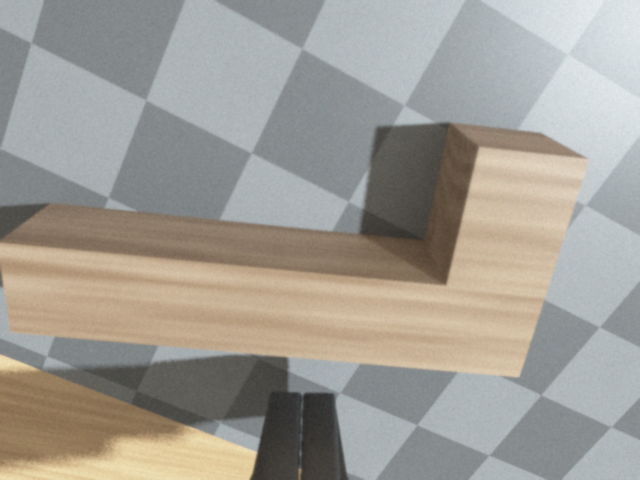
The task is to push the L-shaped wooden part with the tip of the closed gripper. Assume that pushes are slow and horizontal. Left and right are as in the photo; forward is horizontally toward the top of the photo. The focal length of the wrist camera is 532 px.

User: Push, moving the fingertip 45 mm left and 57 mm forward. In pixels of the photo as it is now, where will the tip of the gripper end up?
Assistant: [106, 235]

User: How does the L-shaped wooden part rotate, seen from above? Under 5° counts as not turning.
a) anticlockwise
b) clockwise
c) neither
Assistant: b

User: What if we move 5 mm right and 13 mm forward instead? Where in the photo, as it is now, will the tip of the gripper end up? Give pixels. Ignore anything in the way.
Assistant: [320, 387]

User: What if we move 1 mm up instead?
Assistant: [301, 426]
